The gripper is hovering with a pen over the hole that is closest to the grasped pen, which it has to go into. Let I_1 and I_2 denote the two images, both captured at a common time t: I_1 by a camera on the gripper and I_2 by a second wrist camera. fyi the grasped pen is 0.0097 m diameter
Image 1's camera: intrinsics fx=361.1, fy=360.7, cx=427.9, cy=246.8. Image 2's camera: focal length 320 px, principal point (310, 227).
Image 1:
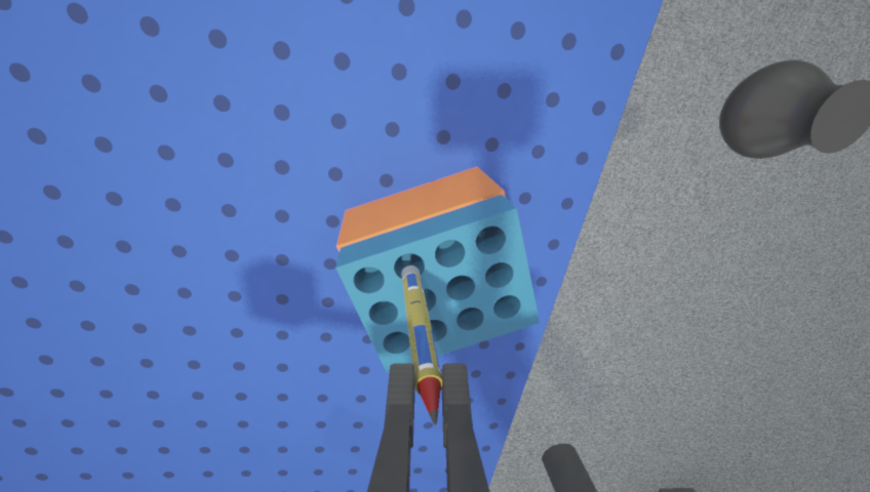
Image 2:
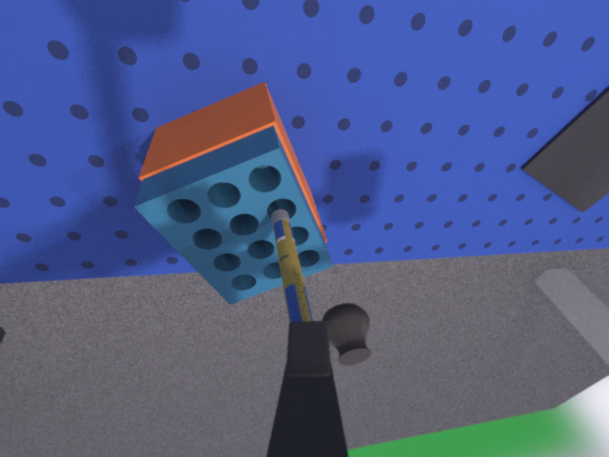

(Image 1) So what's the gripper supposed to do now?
It's lined up and straight, so push it straight in.

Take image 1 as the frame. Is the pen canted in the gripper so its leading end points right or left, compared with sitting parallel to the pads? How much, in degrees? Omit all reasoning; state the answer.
left, 7°

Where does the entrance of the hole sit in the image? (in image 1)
(409, 267)

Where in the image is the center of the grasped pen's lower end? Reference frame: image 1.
(410, 272)

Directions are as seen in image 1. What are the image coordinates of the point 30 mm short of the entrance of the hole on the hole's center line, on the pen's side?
(414, 296)

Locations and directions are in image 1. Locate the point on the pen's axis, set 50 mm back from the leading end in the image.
(419, 330)

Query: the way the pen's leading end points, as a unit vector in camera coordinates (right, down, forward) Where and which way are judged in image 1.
[-0.12, -0.42, 0.90]

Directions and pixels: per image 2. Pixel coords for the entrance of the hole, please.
(281, 210)

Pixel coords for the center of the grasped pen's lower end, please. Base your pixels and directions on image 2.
(279, 215)

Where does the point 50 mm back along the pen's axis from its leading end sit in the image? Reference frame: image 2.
(293, 285)

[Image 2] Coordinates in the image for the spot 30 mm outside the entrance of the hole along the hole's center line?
(289, 247)

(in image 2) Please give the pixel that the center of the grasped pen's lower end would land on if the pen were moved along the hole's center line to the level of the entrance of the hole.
(278, 211)

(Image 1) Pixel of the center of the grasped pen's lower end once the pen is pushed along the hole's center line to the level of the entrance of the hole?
(410, 269)
